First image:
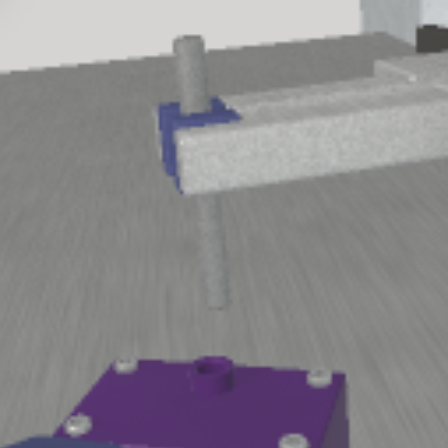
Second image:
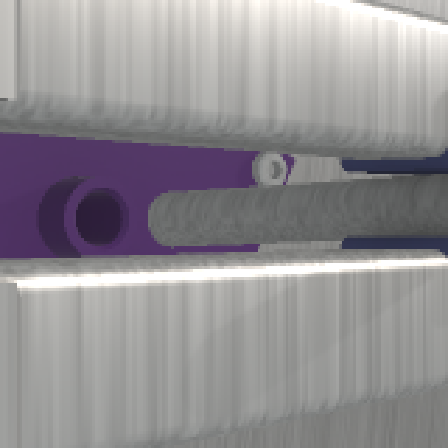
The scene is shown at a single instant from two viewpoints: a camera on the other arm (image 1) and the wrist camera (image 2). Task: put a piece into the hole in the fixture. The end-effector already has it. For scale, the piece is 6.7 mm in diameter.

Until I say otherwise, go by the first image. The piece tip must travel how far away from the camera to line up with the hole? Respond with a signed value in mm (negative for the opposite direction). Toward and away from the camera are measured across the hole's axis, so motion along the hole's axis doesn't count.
-0.8
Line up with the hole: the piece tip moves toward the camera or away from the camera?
toward
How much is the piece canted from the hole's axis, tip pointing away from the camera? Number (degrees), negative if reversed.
+2
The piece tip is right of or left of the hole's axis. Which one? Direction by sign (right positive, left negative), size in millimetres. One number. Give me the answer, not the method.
+3.3
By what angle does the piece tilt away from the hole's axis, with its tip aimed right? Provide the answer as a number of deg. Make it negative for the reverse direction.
+1
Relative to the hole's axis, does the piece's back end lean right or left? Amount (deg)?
left, 1°
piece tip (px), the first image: [218, 305]
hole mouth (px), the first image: [211, 366]
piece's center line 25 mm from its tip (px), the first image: [207, 208]
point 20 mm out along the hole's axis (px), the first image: [203, 291]
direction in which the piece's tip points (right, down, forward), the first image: [0.11, 0.92, 0.37]
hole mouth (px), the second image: [102, 218]
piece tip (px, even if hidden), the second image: [167, 219]
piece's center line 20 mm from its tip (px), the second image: [293, 213]
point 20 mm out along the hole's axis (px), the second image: [214, 218]
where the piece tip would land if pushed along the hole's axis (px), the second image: [79, 220]
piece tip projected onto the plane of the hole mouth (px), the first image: [224, 363]
